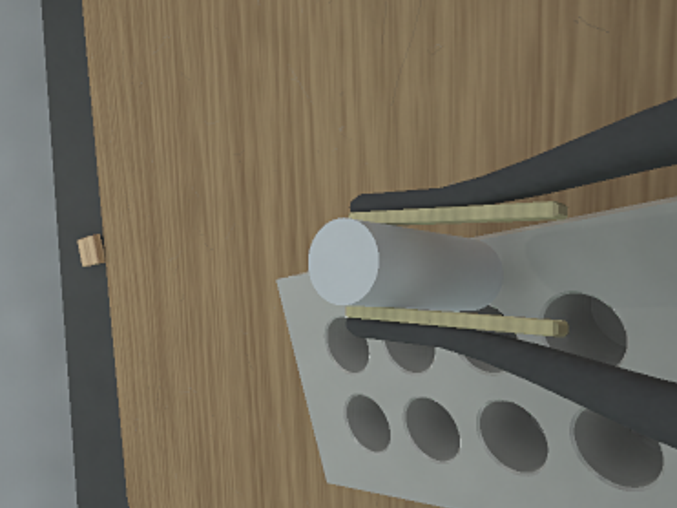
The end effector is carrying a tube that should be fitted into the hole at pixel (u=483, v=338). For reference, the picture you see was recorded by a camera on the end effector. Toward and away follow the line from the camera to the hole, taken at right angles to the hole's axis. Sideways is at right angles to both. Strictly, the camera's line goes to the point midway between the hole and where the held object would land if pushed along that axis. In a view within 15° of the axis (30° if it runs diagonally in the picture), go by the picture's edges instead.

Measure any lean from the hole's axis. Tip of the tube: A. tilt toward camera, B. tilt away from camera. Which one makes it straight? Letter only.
A
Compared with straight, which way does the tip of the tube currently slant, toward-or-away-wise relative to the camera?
Away from the camera
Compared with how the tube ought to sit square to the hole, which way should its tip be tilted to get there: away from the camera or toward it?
Toward it
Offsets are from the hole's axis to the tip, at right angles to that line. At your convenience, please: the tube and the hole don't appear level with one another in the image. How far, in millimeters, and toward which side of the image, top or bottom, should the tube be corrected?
Toward the bottom, 13.0 mm
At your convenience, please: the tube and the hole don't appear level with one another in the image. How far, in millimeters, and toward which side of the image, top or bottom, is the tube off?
Toward the top, 13.0 mm
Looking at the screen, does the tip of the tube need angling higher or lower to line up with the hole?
Higher
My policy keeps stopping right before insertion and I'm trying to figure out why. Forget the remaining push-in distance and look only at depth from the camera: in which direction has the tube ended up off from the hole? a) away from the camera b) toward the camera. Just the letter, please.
b
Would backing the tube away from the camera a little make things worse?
No
